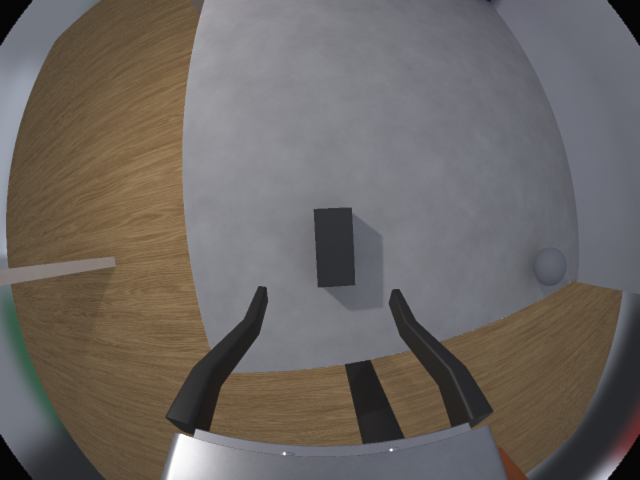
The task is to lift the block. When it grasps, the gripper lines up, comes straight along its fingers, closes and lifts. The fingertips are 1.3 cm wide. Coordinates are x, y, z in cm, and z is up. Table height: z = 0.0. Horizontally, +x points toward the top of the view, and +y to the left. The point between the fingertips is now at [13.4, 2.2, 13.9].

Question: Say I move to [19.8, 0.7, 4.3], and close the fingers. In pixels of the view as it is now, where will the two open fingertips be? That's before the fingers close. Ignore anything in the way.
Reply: [301, 210] and [376, 213]

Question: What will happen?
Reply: The fingers miss it, and close on air.

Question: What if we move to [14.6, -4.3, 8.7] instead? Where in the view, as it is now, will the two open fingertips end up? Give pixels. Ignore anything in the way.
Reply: [356, 265] and [438, 265]

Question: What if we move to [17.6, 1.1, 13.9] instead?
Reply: [283, 227] and [407, 232]

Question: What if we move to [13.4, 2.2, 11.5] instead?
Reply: [274, 286] and [380, 288]

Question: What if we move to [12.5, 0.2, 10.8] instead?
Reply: [302, 296] and [401, 296]

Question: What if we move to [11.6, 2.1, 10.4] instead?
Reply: [279, 305] and [377, 306]

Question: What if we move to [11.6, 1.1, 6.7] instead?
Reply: [295, 294] and [377, 295]

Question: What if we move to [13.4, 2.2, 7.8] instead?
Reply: [281, 277] and [369, 279]

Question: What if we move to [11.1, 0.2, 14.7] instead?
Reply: [299, 333] and [419, 330]
